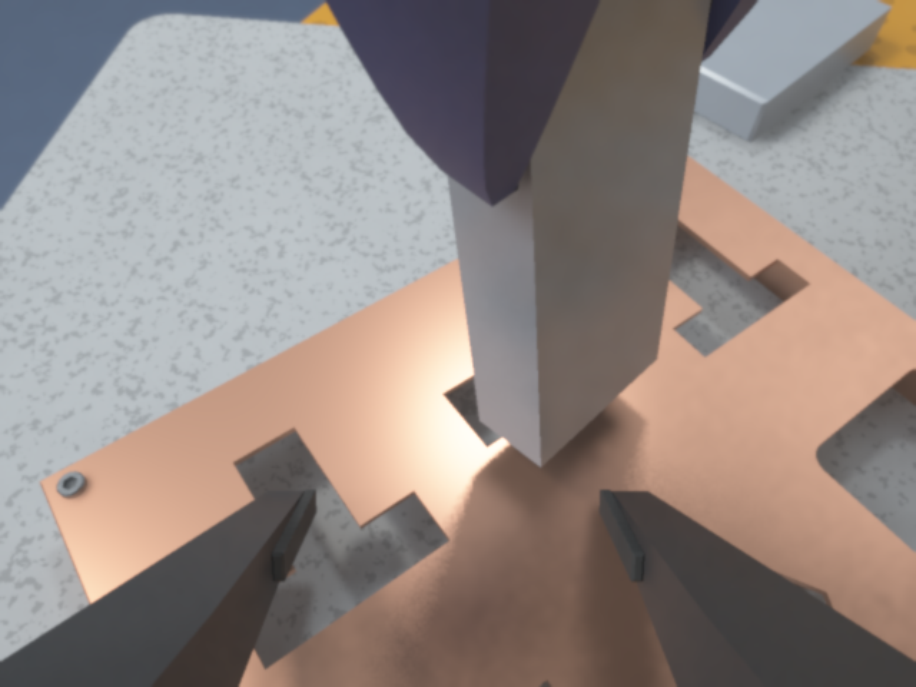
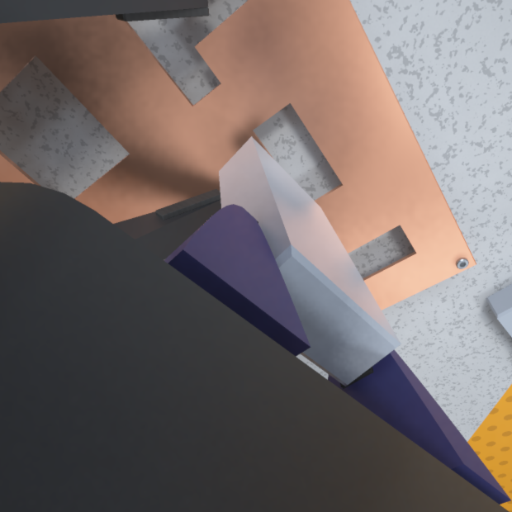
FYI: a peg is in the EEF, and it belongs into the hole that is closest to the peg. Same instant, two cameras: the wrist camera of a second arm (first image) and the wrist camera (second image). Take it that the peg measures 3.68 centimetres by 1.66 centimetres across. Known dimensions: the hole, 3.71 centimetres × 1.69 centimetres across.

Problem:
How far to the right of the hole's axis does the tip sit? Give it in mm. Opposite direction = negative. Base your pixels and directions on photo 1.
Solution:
+9.4

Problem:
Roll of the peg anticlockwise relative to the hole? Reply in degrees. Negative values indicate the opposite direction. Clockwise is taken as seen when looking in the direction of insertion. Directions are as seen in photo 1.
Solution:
+8

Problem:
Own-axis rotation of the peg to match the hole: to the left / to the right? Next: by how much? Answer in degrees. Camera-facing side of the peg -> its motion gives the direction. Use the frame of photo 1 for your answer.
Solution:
left, 8°

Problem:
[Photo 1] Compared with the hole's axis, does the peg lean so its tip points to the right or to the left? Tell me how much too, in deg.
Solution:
right, 8°

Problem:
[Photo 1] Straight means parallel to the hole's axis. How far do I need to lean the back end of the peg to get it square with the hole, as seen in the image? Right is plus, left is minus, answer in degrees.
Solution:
8°

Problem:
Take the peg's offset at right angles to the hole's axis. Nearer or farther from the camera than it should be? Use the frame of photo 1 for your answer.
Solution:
nearer

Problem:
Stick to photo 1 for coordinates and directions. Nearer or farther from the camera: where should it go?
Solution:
farther

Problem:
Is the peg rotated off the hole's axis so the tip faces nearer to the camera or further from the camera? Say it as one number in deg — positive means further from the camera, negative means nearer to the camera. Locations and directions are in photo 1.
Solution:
-6

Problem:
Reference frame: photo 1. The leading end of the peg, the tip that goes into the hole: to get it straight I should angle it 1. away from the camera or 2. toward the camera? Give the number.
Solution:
1
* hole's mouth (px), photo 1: (528, 379)
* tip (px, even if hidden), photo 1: (570, 393)
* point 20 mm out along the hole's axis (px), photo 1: (537, 327)
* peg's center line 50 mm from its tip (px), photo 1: (573, 191)
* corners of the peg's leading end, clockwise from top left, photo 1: (488, 423), (595, 332), (648, 363), (540, 463)
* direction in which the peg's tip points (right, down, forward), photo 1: [0.10, 0.69, 0.72]
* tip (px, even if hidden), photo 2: (271, 189)
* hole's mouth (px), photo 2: (299, 159)
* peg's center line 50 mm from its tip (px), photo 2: (294, 250)
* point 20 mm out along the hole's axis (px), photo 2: (301, 182)
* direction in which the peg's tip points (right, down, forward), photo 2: [-0.18, -0.56, 0.81]
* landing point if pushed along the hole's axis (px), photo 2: (272, 176)
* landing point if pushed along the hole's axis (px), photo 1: (563, 419)
